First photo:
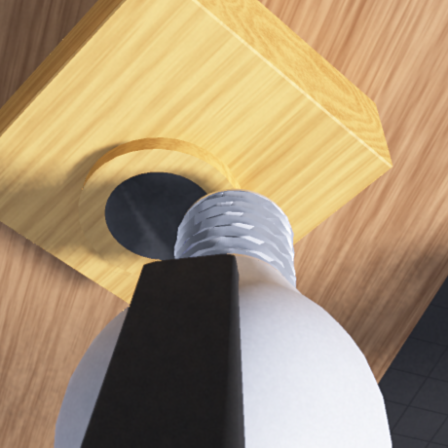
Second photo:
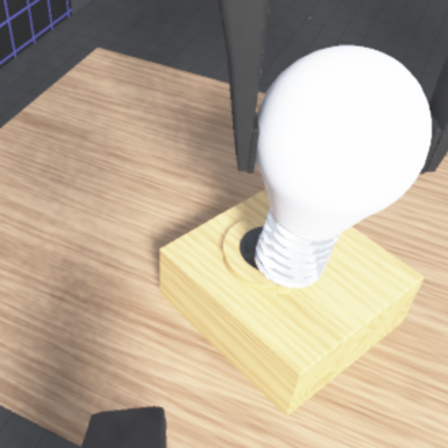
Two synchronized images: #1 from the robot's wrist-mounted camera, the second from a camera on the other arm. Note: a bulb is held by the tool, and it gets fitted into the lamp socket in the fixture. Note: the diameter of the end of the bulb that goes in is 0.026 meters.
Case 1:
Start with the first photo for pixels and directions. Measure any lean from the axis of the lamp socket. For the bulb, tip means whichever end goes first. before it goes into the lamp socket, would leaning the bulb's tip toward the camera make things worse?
no

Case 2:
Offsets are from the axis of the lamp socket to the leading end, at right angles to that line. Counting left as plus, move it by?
17.6 mm

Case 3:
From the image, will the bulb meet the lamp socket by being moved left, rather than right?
Yes

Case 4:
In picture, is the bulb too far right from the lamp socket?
Yes

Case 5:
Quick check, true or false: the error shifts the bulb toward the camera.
True

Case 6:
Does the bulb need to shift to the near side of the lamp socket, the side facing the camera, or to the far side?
far

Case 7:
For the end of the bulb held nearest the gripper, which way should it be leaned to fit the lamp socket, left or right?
right

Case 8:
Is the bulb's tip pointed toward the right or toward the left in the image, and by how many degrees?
Toward the right, 2°
